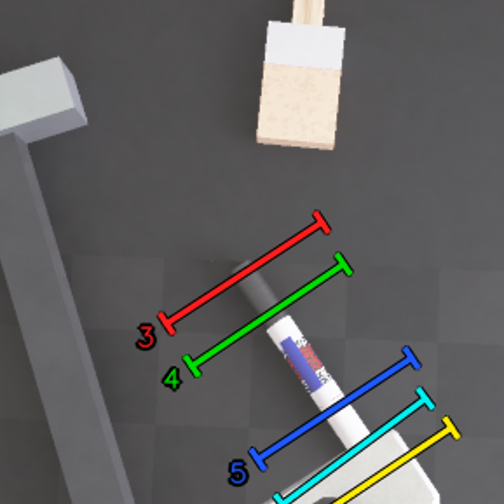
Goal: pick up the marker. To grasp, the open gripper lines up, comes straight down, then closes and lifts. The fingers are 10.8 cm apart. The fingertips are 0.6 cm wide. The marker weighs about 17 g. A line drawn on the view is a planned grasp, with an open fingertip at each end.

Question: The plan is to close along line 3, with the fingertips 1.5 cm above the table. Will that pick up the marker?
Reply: No
